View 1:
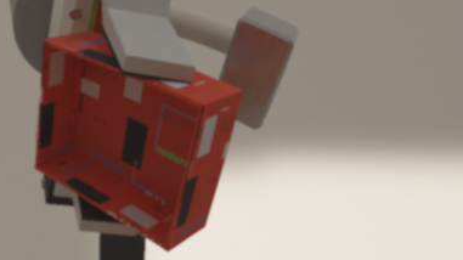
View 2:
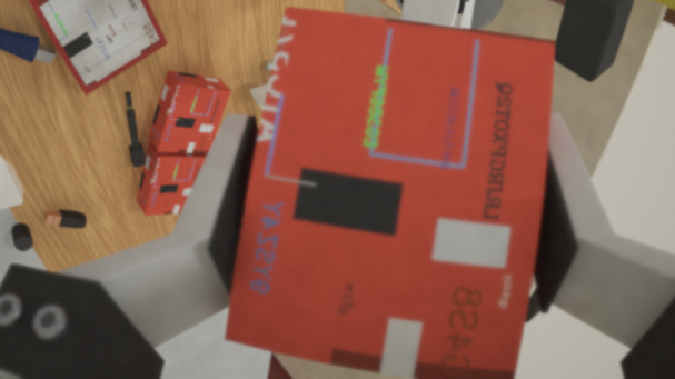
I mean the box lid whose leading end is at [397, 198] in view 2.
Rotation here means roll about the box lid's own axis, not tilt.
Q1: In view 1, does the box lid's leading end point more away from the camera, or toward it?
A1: Toward
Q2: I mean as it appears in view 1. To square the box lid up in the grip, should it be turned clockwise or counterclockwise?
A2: Clockwise
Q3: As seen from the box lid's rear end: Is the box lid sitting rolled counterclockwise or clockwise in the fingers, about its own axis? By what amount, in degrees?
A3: 9 degrees clockwise
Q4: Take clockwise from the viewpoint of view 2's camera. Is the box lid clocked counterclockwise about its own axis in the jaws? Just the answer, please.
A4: No
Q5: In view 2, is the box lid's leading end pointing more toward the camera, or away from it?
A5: Away
